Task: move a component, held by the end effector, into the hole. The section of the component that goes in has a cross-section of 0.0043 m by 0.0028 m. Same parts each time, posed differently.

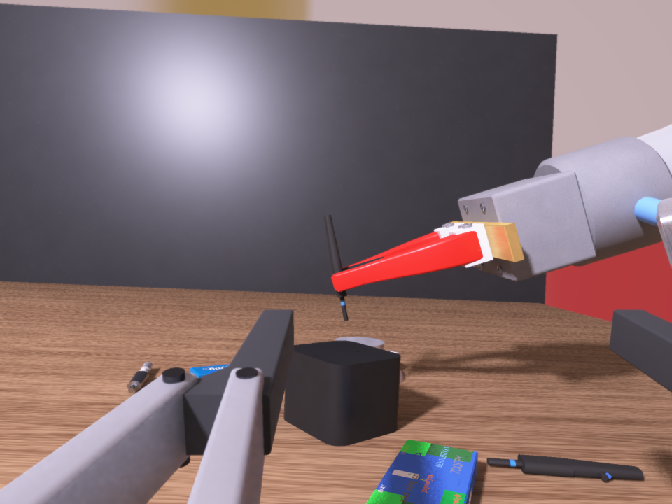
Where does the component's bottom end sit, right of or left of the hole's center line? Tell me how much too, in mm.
9 mm left
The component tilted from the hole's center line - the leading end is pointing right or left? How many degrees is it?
13° right
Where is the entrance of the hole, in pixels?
[360, 351]
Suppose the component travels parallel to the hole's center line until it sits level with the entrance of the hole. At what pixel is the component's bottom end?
[345, 341]
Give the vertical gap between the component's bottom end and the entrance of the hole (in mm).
13

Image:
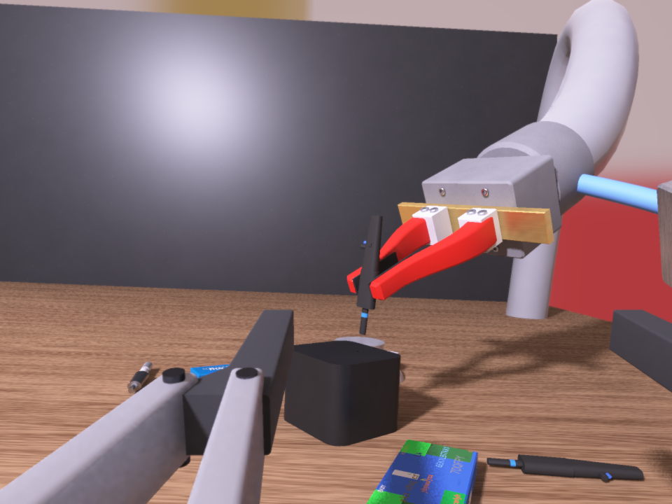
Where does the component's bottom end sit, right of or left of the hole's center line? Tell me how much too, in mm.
1 mm right
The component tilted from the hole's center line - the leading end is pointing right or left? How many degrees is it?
4° left
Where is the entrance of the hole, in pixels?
[360, 351]
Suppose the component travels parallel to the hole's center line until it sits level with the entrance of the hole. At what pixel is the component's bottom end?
[361, 352]
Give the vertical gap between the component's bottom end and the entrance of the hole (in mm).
10

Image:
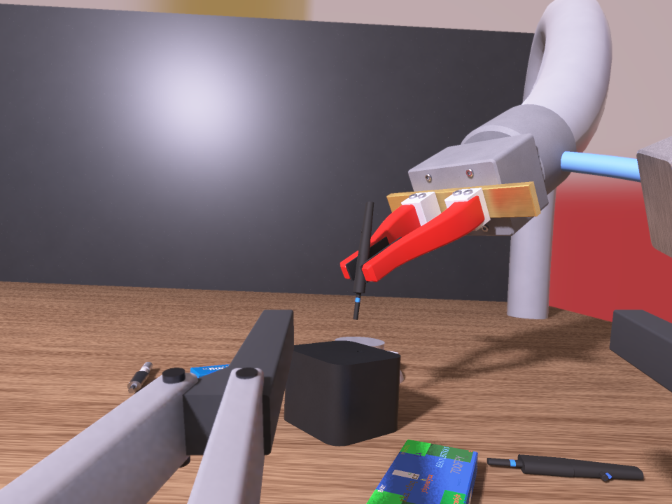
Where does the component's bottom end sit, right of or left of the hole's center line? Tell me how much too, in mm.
4 mm left
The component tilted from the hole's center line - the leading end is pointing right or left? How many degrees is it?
5° left
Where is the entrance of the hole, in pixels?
[360, 351]
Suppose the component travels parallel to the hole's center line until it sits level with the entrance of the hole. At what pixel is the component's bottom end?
[354, 352]
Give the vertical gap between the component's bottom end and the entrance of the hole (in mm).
18

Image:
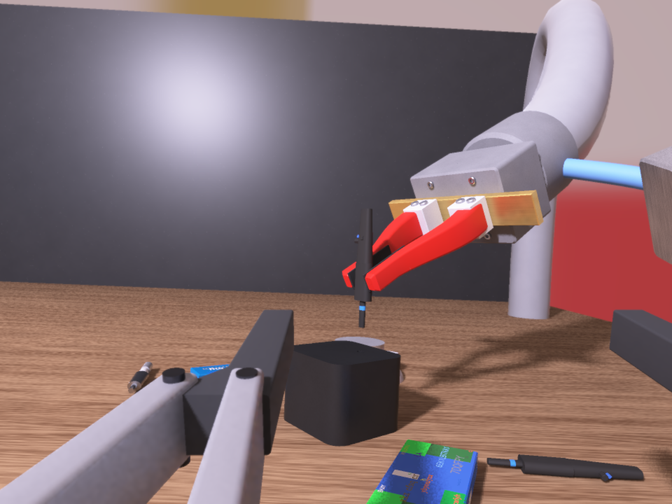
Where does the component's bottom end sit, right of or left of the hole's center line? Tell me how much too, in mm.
0 mm
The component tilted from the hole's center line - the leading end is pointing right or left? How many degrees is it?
0°
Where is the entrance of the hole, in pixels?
[360, 351]
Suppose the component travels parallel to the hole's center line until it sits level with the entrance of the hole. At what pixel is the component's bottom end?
[360, 351]
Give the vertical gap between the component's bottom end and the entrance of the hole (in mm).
14

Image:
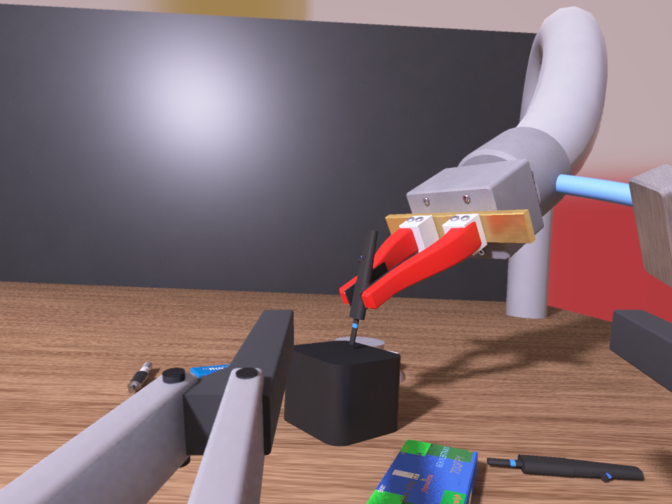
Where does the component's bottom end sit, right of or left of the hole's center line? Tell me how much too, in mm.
5 mm left
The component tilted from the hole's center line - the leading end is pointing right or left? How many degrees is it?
8° left
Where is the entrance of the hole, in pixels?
[360, 351]
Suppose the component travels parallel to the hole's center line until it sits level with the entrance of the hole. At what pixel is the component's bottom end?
[351, 349]
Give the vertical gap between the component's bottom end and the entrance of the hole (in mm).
3

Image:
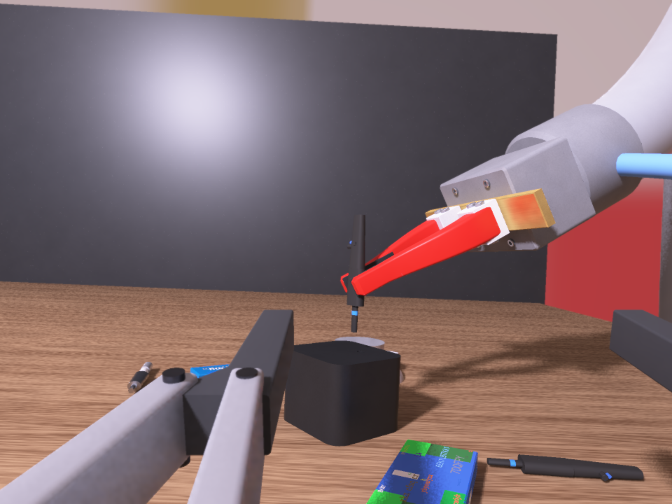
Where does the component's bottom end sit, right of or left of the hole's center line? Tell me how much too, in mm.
4 mm left
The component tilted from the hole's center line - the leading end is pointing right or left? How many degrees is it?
0°
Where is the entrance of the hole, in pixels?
[360, 351]
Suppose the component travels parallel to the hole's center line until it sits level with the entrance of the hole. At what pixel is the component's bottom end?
[353, 350]
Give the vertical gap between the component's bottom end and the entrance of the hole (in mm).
11

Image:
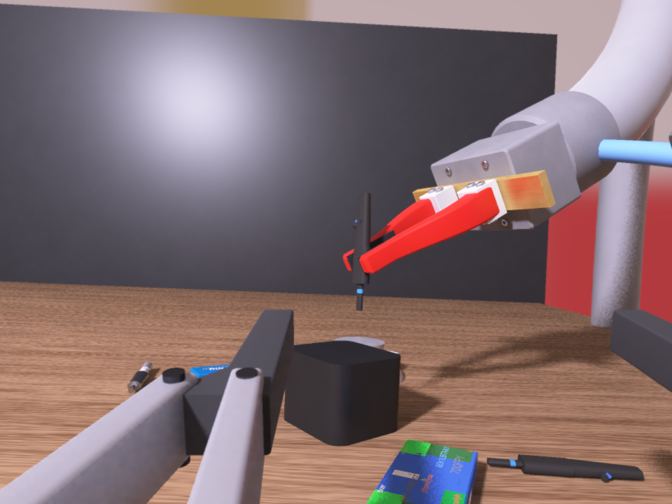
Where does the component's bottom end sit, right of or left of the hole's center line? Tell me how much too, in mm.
2 mm left
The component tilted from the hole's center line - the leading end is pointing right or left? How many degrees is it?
0°
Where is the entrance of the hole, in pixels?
[360, 351]
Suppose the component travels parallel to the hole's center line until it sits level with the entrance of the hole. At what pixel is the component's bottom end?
[357, 351]
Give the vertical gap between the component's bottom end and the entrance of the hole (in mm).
23
